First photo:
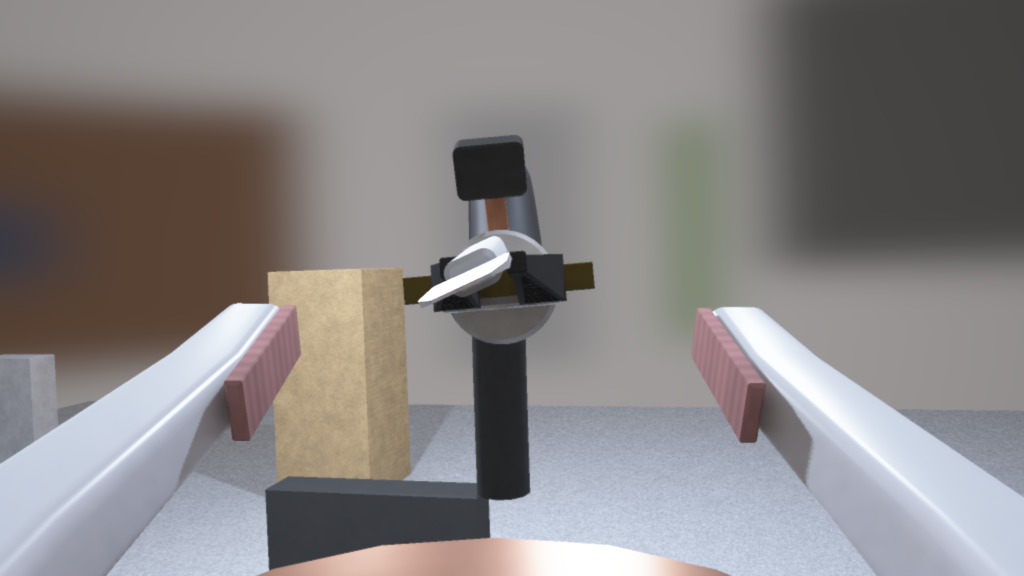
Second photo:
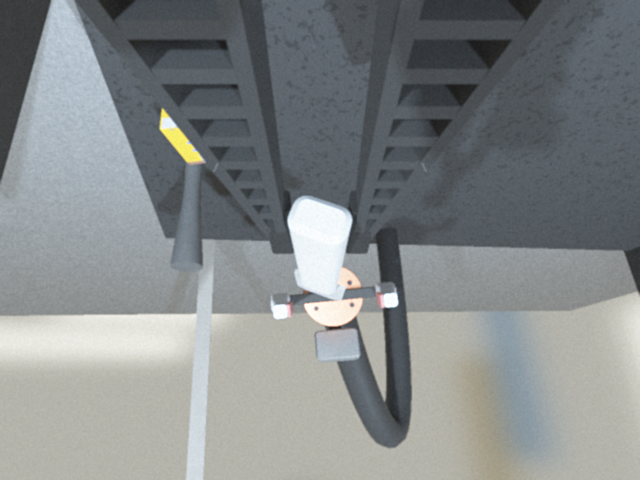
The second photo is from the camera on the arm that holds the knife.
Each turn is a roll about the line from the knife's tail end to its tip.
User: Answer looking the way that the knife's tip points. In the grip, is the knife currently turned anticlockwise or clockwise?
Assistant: clockwise
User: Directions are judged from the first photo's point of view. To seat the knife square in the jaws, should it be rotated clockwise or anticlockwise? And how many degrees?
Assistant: 20° clockwise
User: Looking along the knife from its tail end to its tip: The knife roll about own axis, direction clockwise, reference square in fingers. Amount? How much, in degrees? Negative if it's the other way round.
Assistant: +20
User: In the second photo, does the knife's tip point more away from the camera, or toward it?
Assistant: away
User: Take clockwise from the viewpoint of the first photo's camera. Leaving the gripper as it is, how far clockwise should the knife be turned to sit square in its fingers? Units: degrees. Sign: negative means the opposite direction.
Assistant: +20
